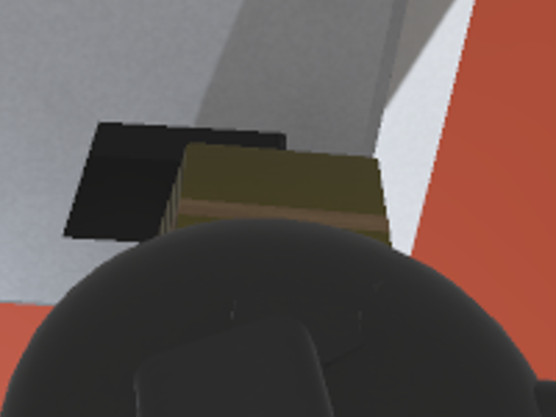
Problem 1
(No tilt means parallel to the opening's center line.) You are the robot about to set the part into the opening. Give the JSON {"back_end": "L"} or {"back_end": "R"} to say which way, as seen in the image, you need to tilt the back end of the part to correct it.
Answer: {"back_end": "R"}
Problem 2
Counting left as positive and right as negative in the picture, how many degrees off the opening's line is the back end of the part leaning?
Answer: 5°
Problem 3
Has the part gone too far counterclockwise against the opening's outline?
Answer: Yes
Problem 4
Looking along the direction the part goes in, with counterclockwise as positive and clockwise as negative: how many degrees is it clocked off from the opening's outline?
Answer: 2°
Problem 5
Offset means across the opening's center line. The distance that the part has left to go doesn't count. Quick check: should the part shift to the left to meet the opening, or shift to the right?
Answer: It should shift to the left.
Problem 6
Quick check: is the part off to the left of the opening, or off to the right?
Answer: It's off to the right.
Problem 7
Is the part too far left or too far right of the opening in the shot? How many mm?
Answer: Right, 9.7 mm
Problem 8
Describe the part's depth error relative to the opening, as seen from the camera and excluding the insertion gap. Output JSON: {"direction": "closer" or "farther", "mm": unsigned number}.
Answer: {"direction": "farther", "mm": 2.3}
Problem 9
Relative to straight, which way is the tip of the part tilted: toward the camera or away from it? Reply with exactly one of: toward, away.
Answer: away
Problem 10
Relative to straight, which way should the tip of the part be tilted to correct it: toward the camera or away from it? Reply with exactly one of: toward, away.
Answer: toward
